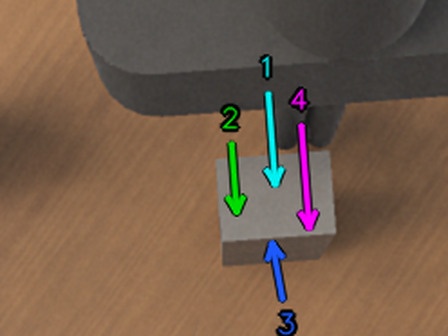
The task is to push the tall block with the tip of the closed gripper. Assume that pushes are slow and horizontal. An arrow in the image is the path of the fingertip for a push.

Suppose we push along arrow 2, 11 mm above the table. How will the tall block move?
It slides, and turns counterclockwise by about 25° (seen from above).
